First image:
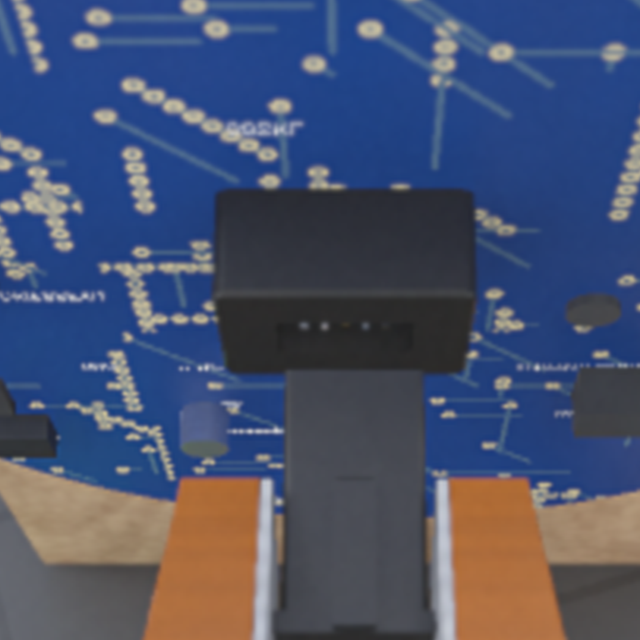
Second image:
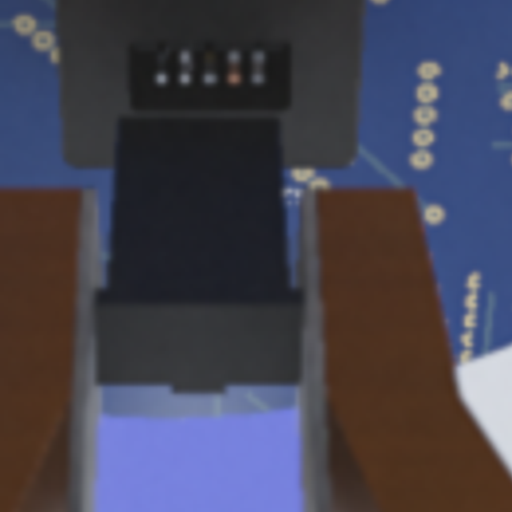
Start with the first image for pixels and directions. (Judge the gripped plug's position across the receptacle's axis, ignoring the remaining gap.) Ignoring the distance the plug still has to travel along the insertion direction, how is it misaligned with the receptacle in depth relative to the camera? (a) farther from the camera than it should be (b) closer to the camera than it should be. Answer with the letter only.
b
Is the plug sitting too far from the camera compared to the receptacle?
No
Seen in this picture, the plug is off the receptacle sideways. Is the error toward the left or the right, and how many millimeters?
Toward the right, 1 mm
